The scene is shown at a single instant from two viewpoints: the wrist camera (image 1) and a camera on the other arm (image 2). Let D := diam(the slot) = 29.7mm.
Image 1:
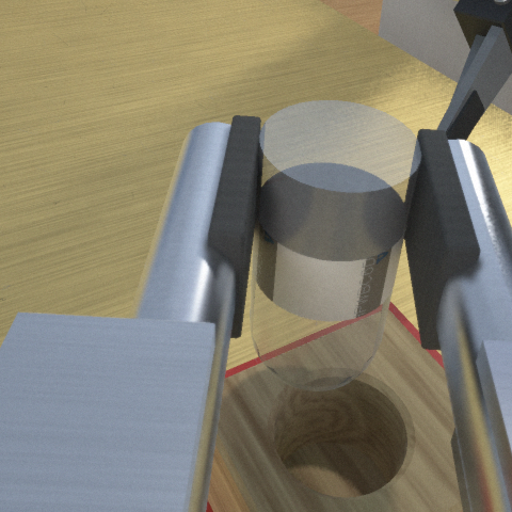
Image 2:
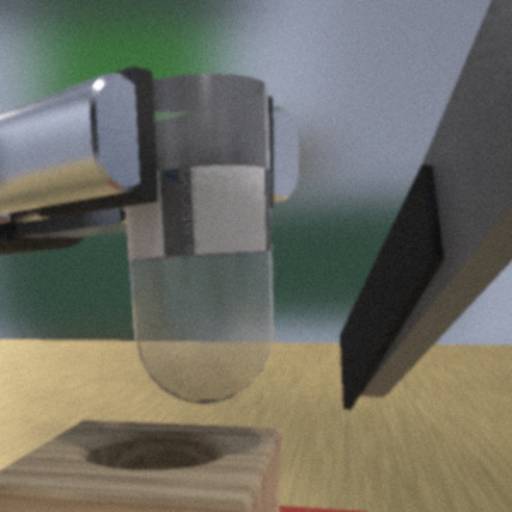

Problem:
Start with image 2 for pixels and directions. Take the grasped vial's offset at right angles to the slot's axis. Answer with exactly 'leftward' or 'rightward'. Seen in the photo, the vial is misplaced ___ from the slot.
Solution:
rightward

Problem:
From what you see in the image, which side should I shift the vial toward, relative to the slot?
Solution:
The left

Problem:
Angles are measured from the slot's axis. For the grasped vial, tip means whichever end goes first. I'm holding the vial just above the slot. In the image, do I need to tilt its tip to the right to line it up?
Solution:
No

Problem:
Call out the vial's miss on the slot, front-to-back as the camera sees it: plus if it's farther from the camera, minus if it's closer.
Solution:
-1 mm
